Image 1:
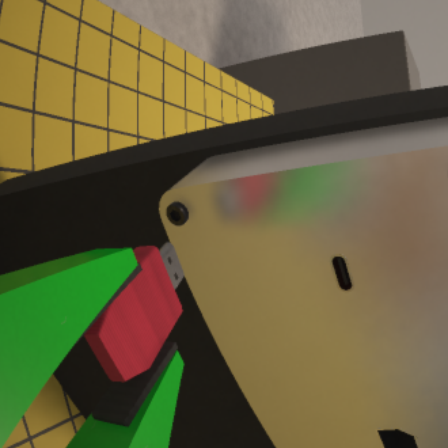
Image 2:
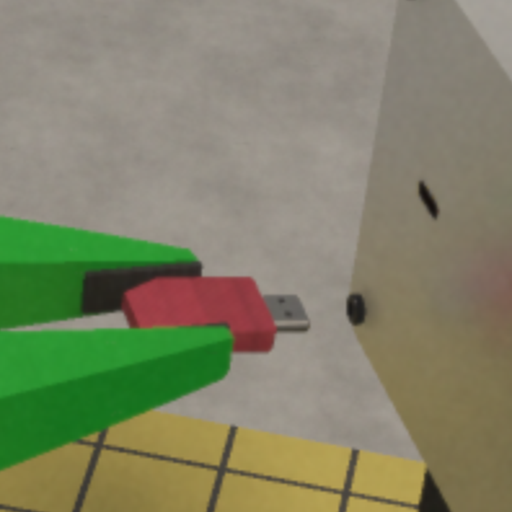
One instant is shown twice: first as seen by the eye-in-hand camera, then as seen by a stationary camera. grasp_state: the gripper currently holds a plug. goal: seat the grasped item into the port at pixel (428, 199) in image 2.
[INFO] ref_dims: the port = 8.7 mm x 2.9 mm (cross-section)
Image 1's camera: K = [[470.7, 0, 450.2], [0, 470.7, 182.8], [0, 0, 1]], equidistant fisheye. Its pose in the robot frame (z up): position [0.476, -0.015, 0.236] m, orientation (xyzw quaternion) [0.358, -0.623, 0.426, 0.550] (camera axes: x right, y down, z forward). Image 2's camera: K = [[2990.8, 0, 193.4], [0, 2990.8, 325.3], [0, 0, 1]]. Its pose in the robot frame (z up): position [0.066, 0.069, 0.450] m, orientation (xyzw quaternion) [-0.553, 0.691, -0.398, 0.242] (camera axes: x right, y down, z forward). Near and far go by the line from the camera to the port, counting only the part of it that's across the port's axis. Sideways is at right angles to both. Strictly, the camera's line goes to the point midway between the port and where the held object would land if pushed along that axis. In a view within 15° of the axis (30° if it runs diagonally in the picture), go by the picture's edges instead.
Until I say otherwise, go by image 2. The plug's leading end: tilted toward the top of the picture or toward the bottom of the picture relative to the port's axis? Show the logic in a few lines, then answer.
Leading end at (302, 313)
20 mm back along its center line: (186, 315)
If it were straight, that would be at (185, 321)
The difference has a component of 6.1 px toward the top of the picture
At about 6.21 px/mm, that's 6.1 / 6.21 = 1.0 mm
Its rear end leans asin(1.0 / 20) = 3° that way, so its leading end points toward the bottom of the picture
Final answer: Down
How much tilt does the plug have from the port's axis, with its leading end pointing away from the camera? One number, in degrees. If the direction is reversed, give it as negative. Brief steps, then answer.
If it were straight, the plug would be seen about 71° from end-on
It's seen about 69° from end-on
Its rear end leans 71 - 69 = 2° nearer to the camera, so its leading end points further from the camera
Final answer: 2
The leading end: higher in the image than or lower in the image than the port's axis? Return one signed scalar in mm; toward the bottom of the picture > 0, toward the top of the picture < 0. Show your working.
Leading end at (302, 313), port at (428, 199)
Gap along the axis ≈ 12.2 mm
Pushed straight in, it lands at (372, 307)
Its miss has a component of 103.9 px toward the bottom of the picture
Scale that way ≈ 6.27 px/mm
Offset = 103.9 / 6.27 = 16.6 mm
Final answer: 16.6
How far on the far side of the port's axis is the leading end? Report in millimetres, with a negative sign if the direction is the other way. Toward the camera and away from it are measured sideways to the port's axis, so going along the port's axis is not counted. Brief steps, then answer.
Image 2: leading end at (302, 313), port at (428, 199)
Image 1: leading end at (174, 260), port at (342, 273)
Let g be the gap along the axis, d the offset away from image 2's camera, and s the offset downward in image 2
s ≈ 16.6 mm
In image 2 it looks 21.5 mm out along the axis: 0.93 g + 0.36 d - 0.01 s = 21.5
In image 1 it looks -33.0 mm across the axis (right is positive): -0.9 d - 0.43 s = -33.0
Solving: g = 12.2 mm, d = 28.7 mm
Final answer: 28.7
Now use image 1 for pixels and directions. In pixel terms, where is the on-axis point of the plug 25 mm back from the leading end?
(116, 340)
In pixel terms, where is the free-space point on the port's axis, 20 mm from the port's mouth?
(322, 334)
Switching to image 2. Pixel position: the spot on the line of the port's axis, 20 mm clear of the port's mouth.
(306, 207)
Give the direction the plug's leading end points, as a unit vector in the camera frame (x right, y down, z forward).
[0.95, -0.02, 0.32]
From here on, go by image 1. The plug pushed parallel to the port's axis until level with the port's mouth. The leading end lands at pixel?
(199, 231)
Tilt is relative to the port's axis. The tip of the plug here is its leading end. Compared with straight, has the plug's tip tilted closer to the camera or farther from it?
Farther from the camera.
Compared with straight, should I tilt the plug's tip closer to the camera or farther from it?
Closer to the camera.
